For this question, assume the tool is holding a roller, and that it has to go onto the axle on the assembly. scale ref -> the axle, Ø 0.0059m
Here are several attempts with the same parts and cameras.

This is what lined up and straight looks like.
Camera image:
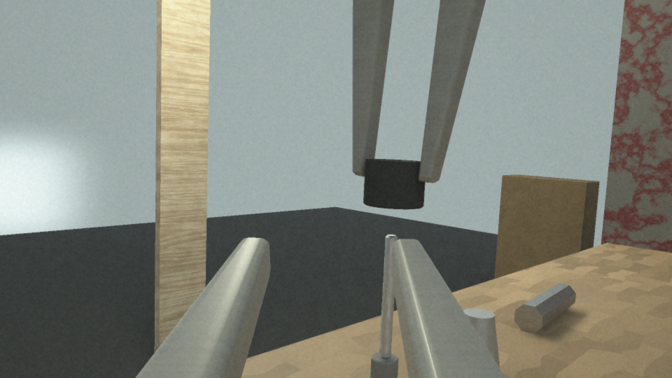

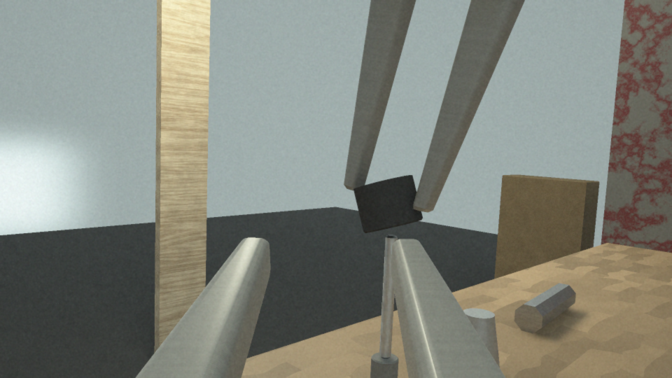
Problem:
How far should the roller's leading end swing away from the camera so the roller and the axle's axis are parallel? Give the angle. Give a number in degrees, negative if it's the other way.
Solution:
7.4

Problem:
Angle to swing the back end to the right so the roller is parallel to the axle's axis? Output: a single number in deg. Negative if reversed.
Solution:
16.6

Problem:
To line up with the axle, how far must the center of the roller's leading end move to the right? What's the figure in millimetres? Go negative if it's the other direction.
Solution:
-1
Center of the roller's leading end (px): x=393, y=226
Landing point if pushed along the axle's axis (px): x=392, y=236
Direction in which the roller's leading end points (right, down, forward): [0.23, 0.97, -0.05]

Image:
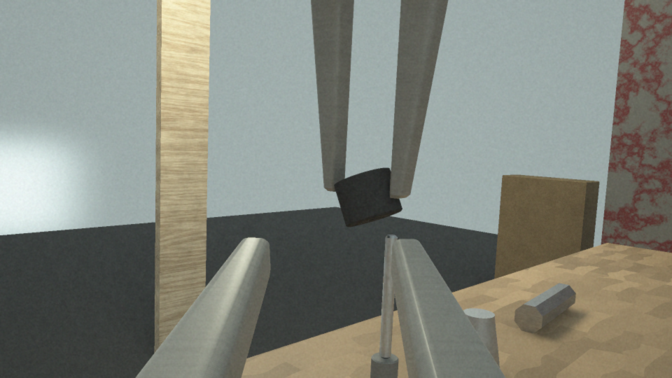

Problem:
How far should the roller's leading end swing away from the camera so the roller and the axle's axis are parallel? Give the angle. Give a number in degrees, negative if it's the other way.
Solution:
12.1

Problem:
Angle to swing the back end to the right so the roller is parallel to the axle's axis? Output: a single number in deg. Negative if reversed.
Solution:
20.1

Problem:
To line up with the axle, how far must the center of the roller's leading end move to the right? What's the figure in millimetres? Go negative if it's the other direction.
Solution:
9
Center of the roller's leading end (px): x=374, y=219
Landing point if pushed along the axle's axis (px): x=373, y=232
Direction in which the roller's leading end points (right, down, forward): [0.28, 0.95, -0.13]

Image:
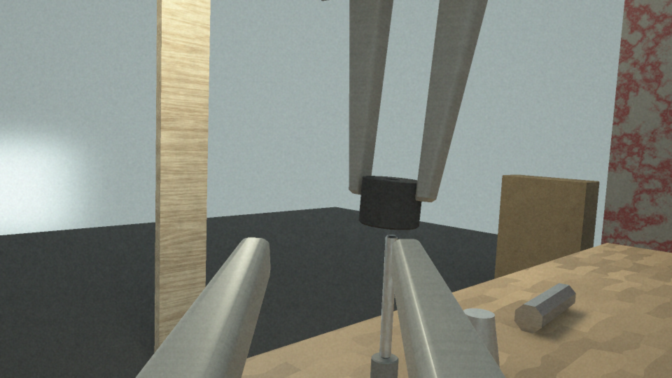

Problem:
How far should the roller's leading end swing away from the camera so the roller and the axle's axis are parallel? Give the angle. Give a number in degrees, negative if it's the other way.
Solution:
-0.6

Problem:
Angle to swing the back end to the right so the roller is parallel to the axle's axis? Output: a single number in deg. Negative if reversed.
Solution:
-2.2

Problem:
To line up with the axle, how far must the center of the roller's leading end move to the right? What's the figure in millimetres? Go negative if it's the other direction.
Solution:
2
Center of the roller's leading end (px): x=388, y=224
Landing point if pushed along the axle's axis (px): x=388, y=235
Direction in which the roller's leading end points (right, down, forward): [-0.08, 0.99, 0.12]
